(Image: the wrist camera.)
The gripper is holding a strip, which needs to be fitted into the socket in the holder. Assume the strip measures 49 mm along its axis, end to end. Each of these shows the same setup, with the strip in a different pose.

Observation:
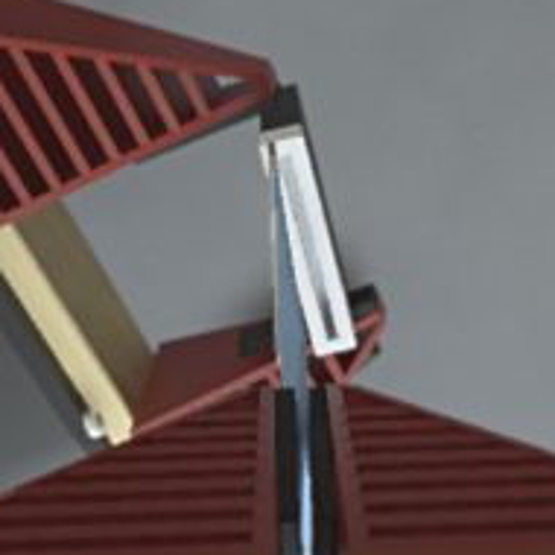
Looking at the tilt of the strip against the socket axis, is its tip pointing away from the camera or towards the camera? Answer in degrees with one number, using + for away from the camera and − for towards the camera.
-4

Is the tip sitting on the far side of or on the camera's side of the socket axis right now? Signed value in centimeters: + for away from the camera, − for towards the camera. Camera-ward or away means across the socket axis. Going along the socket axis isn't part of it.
-0.37

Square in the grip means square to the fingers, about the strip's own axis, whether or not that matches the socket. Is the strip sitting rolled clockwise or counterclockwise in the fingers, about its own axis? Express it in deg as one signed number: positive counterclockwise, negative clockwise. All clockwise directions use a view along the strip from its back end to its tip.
0
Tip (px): (274, 239)
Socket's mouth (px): (309, 251)

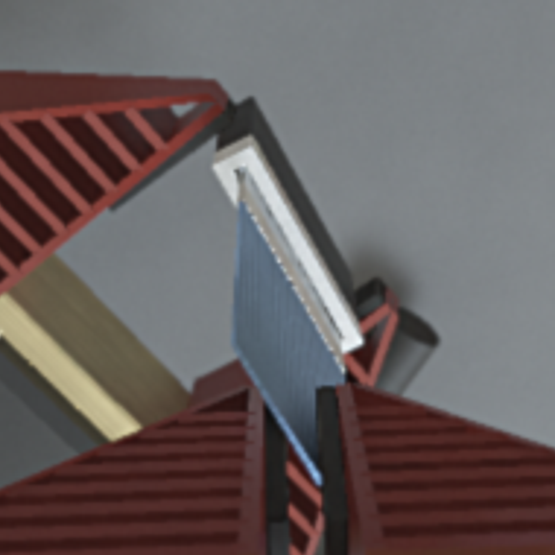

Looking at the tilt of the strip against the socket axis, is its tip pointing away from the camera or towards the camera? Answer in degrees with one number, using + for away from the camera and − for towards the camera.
0

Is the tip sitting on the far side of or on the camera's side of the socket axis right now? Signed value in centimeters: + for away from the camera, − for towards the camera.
0.02

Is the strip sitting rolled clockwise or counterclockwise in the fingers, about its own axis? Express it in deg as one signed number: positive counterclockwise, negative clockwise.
26
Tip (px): (291, 260)
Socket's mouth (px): (290, 258)

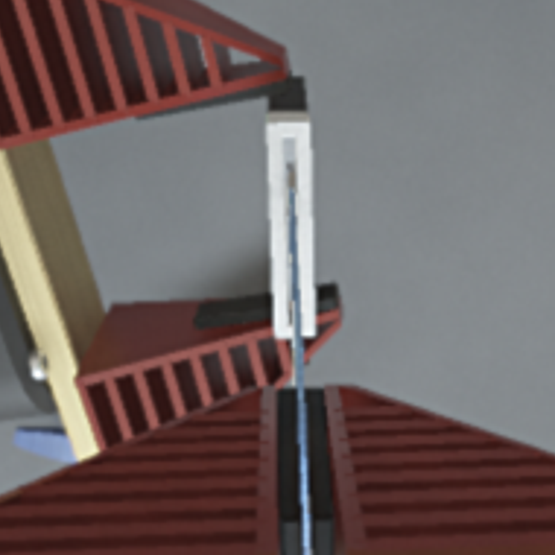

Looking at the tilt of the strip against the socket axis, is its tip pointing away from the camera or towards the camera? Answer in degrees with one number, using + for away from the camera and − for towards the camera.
0

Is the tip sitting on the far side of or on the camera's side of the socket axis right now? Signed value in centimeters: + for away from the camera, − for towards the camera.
0.00

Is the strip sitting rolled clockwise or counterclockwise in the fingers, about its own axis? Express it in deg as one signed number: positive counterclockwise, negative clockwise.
0
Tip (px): (293, 260)
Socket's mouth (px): (291, 235)

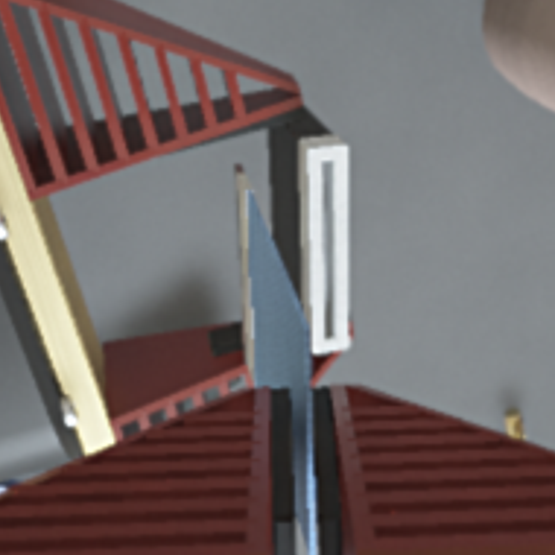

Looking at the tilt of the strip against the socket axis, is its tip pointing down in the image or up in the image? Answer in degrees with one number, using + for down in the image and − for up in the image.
-1

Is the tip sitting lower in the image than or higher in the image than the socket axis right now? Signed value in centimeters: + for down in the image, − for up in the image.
-0.55

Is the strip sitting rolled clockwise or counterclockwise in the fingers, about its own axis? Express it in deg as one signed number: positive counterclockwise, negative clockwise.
0
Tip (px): (242, 262)
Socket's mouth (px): (329, 253)

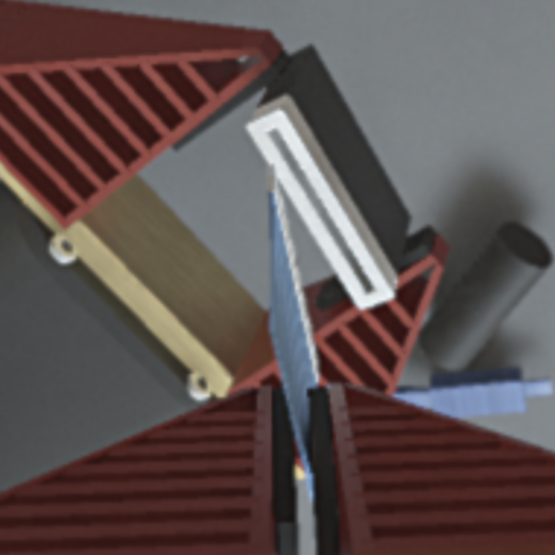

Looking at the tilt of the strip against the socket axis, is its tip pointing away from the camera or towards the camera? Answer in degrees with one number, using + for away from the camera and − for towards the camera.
12

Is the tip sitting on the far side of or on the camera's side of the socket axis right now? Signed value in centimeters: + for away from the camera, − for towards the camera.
0.23

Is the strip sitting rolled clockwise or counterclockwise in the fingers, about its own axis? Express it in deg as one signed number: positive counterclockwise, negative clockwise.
10
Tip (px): (292, 260)
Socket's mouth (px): (322, 214)
